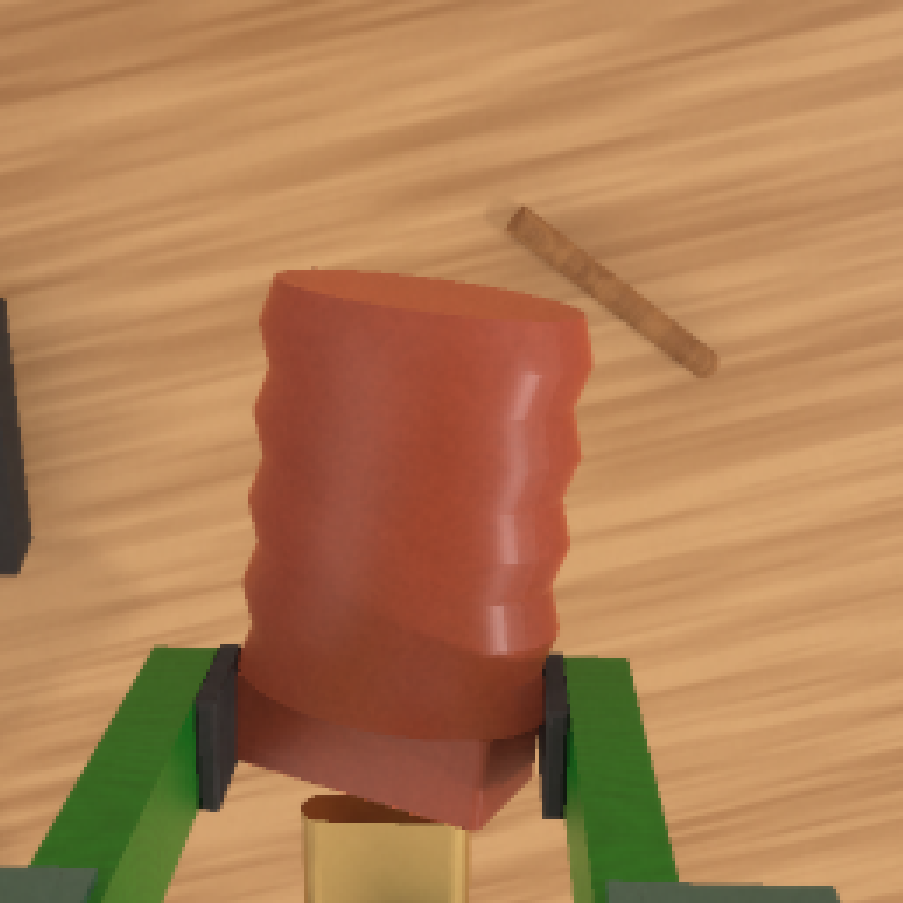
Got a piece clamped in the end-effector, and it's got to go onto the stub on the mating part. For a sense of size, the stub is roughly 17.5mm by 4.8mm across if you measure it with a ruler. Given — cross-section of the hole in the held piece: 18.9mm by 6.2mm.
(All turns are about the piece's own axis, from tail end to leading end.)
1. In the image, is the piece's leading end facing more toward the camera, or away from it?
Away

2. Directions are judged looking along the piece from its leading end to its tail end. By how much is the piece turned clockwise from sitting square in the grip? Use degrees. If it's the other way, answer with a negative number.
-23.2

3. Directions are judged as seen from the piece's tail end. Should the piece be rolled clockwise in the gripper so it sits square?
No

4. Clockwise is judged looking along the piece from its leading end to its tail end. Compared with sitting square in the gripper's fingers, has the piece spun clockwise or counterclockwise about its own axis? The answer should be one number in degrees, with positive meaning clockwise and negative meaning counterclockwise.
-23.2
